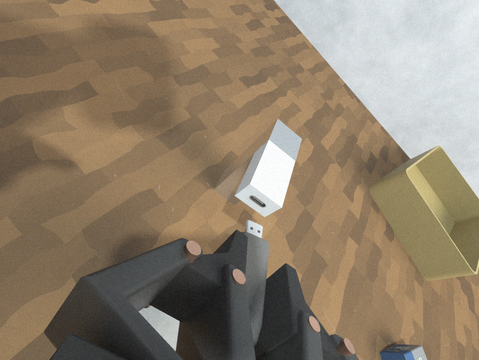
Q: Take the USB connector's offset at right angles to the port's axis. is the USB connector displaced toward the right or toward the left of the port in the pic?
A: toward the right

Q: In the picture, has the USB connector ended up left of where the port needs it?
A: No

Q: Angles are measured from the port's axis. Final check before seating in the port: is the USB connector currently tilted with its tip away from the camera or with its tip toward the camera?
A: It is tilted with its tip 4.6° toward the camera.

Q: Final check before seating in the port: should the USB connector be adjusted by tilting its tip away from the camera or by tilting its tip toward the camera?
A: It should be adjusted by tilting its tip 4.6° away from the camera.

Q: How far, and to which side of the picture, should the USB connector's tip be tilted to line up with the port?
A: 10.7° to the right

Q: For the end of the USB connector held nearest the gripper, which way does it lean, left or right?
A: right

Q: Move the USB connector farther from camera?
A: Yes

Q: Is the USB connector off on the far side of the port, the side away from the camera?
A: No
